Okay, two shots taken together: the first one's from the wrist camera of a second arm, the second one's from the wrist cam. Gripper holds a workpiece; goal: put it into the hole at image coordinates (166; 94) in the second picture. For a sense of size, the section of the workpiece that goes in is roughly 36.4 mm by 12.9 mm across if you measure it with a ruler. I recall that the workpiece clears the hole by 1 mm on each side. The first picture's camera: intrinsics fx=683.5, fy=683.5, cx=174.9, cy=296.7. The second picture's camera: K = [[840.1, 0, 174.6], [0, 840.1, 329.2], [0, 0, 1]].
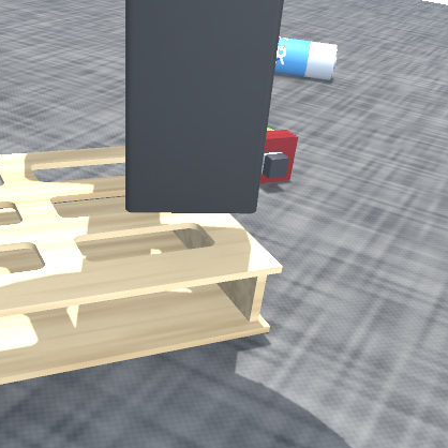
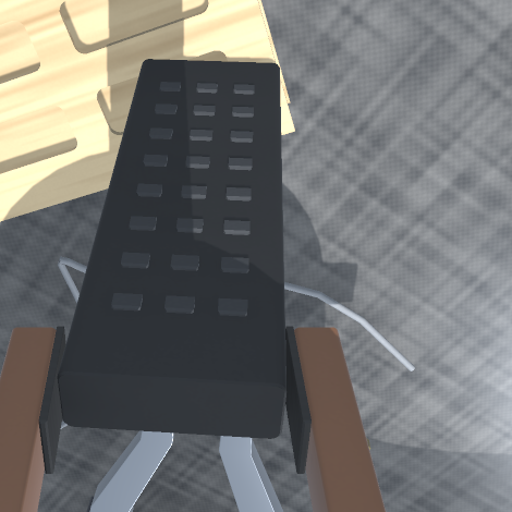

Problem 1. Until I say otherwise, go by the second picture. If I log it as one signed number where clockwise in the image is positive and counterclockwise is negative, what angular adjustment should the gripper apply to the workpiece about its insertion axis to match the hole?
-19.6°
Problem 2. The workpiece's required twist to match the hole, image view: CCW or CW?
CCW
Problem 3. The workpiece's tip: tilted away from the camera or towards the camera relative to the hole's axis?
Towards
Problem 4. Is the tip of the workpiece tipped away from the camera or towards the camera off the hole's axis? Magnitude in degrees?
Towards, 3.1°
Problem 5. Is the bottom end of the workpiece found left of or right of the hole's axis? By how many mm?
Right, 11.8 mm
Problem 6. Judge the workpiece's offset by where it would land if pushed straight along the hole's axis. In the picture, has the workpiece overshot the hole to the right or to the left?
It has overshot to the right.
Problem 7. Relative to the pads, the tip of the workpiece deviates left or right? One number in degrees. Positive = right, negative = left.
4.9
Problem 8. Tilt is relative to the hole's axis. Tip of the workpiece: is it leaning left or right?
Right.
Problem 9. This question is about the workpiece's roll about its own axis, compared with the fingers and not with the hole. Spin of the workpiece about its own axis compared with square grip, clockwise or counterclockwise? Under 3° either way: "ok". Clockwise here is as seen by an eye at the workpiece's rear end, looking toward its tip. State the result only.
ok
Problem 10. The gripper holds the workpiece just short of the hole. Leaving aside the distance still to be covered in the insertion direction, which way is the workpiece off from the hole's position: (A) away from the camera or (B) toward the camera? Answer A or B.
B
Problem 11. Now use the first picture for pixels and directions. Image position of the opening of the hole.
(145, 240)
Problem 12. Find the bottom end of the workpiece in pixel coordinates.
(189, 202)
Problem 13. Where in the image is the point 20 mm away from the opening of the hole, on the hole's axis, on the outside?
(150, 174)
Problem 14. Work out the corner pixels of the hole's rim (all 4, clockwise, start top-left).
(71, 236), (196, 221), (218, 245), (87, 263)
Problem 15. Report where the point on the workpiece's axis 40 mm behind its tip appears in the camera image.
(199, 59)
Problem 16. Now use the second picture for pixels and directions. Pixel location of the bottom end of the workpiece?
(210, 83)
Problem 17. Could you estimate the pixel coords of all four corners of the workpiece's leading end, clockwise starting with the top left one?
(141, 58), (280, 62), (276, 108), (143, 103)
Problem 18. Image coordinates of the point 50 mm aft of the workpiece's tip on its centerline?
(198, 182)
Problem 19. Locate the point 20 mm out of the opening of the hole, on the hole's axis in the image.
(163, 124)
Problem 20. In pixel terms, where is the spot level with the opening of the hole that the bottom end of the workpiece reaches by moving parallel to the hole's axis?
(210, 70)
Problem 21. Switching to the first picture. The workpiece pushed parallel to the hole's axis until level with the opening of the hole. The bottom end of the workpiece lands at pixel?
(186, 231)
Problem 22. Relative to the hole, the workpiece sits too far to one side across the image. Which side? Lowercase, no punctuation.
right
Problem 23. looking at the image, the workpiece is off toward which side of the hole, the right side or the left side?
the right side
